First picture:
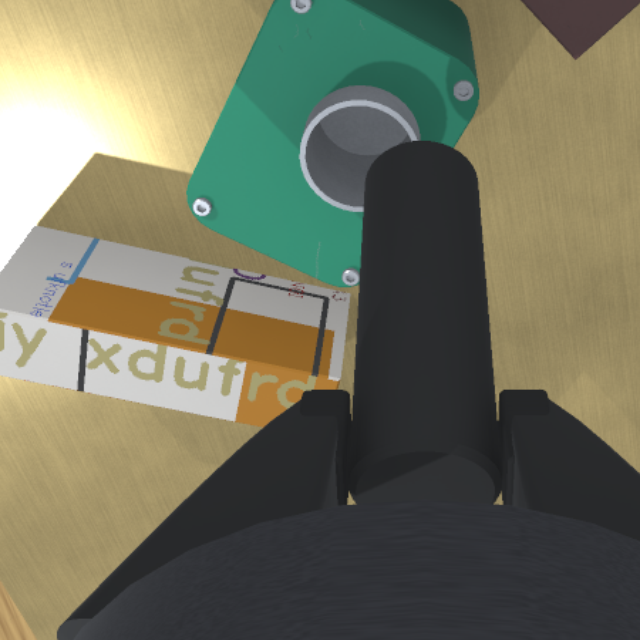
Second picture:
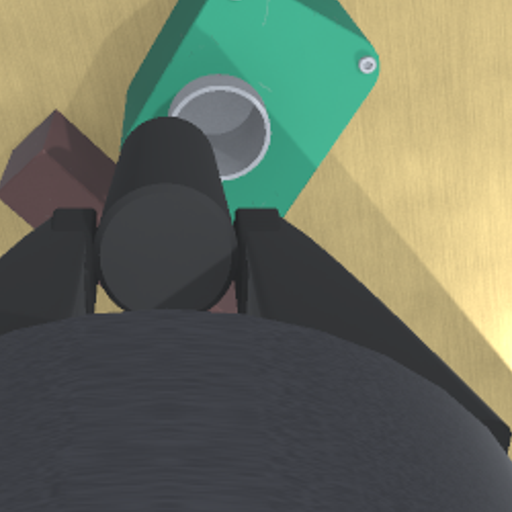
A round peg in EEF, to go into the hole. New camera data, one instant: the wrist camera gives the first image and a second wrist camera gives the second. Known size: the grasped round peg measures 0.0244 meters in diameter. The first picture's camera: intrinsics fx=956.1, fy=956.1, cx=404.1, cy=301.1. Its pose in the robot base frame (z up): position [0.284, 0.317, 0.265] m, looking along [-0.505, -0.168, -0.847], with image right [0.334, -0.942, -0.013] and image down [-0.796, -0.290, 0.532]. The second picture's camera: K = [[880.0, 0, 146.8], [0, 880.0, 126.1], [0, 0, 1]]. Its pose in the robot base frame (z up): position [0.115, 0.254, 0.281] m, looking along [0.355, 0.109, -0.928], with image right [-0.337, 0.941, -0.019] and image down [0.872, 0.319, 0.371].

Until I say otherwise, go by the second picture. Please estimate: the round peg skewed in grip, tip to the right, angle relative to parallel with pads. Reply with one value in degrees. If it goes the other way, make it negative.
0

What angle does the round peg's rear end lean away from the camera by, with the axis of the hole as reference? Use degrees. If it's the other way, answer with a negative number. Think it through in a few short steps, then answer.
Tip at [166, 163]
50 mm back along its center line: [166, 212]
If it were straight, that would be at [167, 264]
The difference has a component of 48.6 px nearer to the camera
At about 4.42 px/mm, that's 48.6 / 4.42 = 11.0 mm
Its rear end leans asin(11.0 / 50) = 13° that way, so its tip points further from the camera
Answer: -13

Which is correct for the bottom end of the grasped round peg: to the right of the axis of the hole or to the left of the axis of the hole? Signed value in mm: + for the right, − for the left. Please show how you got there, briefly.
Tip at [166, 163], hole at [219, 134]
Gap along the axis ≈ 16.5 mm
Pushed straight in, it lands at [166, 138]
Its miss has a component of 52.5 px to the left
Scale that way ≈ 3.69 px/mm
Offset = 52.5 / 3.69 = 14.2 mm
Answer: -14.2

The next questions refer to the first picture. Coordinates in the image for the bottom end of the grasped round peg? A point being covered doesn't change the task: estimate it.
[421, 183]

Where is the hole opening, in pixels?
[360, 157]

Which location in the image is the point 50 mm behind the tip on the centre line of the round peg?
[423, 357]

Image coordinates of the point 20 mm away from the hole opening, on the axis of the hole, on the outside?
[355, 195]

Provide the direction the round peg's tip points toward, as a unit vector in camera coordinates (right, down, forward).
[0.01, -0.71, 0.71]

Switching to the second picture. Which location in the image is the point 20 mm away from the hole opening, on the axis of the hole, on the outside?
[223, 164]

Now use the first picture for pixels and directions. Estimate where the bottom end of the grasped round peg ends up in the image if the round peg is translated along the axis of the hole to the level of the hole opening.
[421, 153]
